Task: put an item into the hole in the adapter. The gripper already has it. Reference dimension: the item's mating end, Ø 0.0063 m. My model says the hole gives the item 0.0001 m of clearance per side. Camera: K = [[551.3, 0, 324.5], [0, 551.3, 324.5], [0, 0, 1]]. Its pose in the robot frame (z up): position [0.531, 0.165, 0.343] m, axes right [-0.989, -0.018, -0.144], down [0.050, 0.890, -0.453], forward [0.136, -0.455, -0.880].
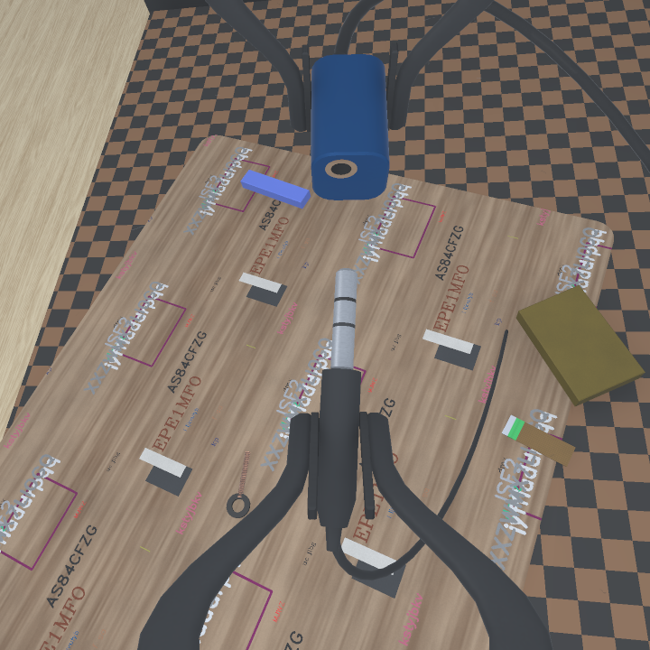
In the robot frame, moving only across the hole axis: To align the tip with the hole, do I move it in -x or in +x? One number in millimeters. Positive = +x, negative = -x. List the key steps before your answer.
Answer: Move right ≈ -1.2 mm, along [-0.99, -0.02, -0.10]
Move away from the camera ≈ 3.4 mm, along [0.10, -0.16, -0.98]
x: -1.2 × -0.99 + 3.4 × 0.1 = 1.5 mm
So: 1.5
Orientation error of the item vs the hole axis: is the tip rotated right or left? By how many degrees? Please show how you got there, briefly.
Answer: Tip at (346, 270)
50 mm back along its center line: (338, 444)
If it were straight, that would be at (350, 444)
The difference has a component of 12.1 px left
At about 3.73 px/mm, that's 12.1 / 3.73 = 3.2 mm
Its tail end leans asin(3.2 / 50) = 4° that way, so its tip points right
So: Right, 4°
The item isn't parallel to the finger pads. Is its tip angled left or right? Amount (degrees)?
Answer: Right, 4°
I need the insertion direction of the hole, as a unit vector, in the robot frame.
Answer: [0.00, -0.99, 0.16]
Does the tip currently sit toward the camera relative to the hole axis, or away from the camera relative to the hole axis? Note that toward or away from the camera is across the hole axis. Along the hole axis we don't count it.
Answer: Toward
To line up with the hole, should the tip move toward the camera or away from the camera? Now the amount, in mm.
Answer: Away, 3.4 mm
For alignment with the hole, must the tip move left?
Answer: Yes
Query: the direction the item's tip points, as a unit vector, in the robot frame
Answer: [-0.07, -0.97, 0.22]
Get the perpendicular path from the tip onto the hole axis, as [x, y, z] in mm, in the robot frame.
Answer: [1.5, -0.5, -3.2]
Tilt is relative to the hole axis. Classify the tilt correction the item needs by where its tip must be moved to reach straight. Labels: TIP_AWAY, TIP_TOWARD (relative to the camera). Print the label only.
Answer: TIP_AWAY
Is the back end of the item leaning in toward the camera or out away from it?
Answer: away
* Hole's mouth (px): (341, 169)
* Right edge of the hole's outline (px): (351, 168)
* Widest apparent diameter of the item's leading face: 15 px
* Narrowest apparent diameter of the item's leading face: 5 px
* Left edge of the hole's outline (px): (330, 169)
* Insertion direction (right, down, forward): [-0.01, -0.95, 0.31]
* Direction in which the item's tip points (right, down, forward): [0.06, -0.97, 0.24]
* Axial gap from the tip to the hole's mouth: 36.9 mm
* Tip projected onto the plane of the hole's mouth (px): (344, 162)
